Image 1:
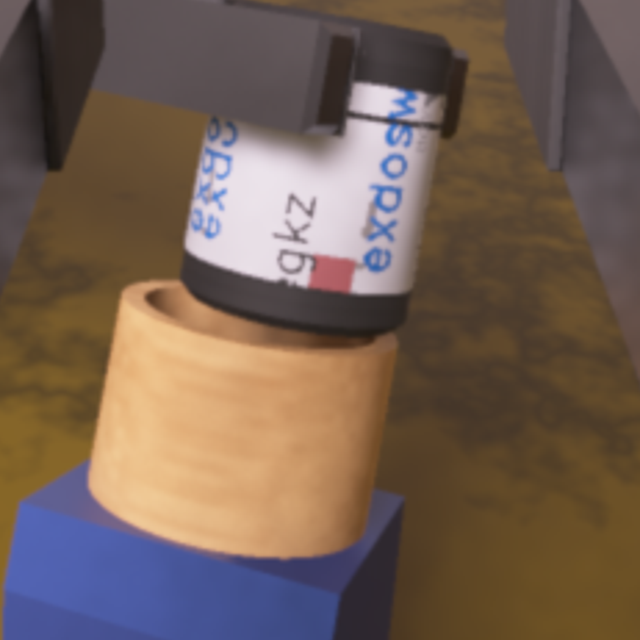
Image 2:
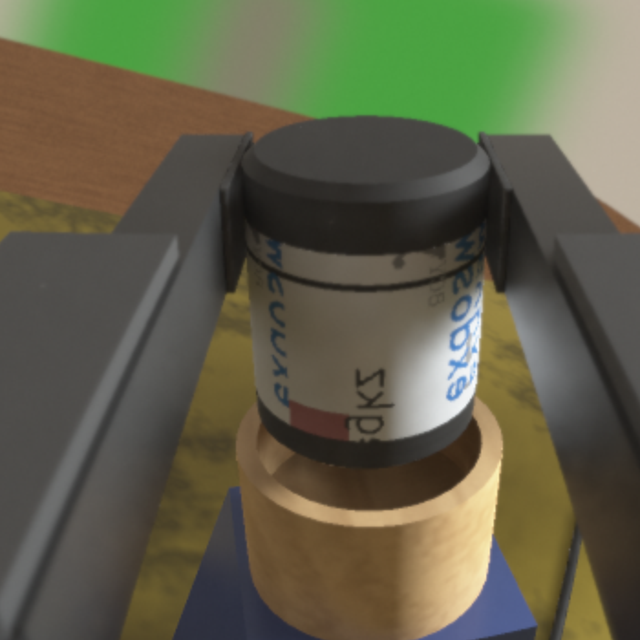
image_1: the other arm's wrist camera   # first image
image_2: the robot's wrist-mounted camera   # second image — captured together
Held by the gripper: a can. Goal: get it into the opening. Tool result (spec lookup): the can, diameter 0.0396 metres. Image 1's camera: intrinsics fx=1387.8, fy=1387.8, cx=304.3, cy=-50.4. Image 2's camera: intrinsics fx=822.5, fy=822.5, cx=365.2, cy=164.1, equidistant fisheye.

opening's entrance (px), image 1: (260,315)
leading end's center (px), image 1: (291,308)
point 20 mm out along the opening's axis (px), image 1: (280,200)
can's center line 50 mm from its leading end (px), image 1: (342,20)
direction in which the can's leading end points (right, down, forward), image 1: [-0.18, 0.98, -0.06]
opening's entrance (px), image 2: (369,435)
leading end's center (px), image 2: (365,408)
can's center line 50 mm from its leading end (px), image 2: (365,148)
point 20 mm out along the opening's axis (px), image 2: (369,342)
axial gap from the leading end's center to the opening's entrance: 2.5 mm
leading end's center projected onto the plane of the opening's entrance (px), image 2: (365,418)
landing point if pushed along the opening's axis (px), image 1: (288,322)
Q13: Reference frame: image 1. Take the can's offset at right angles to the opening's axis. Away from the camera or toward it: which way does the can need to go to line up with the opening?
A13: away
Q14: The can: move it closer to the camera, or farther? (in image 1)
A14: Farther
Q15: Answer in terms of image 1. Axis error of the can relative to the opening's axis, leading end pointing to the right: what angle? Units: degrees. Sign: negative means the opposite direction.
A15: 0
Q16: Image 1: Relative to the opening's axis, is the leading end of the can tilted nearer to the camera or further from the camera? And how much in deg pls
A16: 0°
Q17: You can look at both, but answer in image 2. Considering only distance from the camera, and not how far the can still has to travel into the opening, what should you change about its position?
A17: Move it closer to the camera
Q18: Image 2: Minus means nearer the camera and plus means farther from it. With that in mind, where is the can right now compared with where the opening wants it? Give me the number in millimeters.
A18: +5.2 mm
